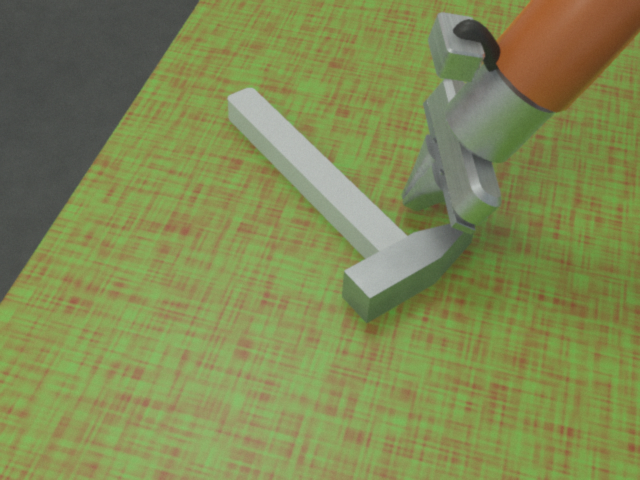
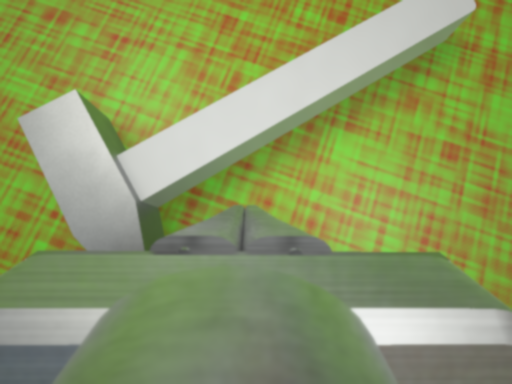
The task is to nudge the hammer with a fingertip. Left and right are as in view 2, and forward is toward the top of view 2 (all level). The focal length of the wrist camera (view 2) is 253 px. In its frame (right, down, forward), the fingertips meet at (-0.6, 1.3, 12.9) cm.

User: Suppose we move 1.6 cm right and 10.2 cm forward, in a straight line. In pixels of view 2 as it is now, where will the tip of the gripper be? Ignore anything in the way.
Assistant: (273, 45)

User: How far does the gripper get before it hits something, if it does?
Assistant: About 3.1 cm

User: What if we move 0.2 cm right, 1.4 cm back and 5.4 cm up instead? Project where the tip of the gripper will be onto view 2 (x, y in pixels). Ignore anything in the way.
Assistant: (247, 247)
